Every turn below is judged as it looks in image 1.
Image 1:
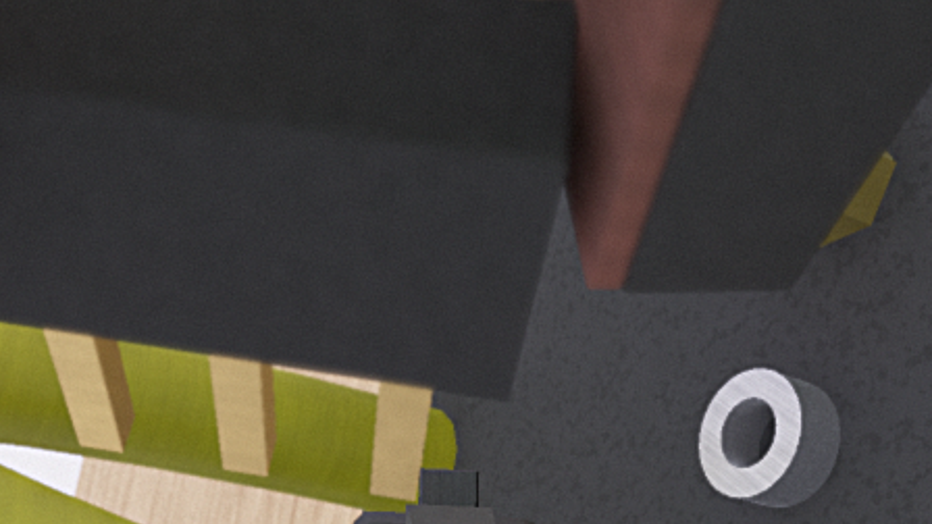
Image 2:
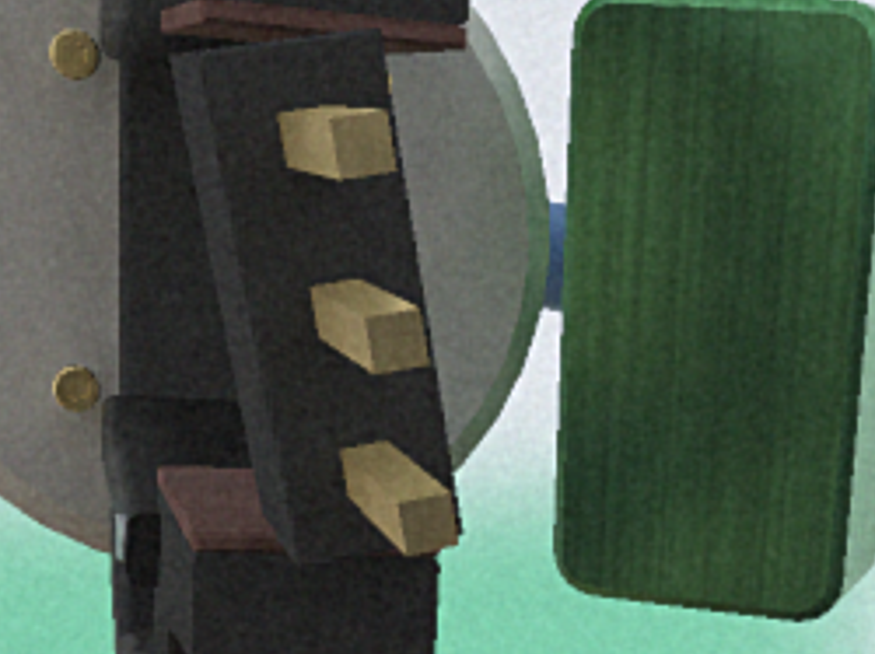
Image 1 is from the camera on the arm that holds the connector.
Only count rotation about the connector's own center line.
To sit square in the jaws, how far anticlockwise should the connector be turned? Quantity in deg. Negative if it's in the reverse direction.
13
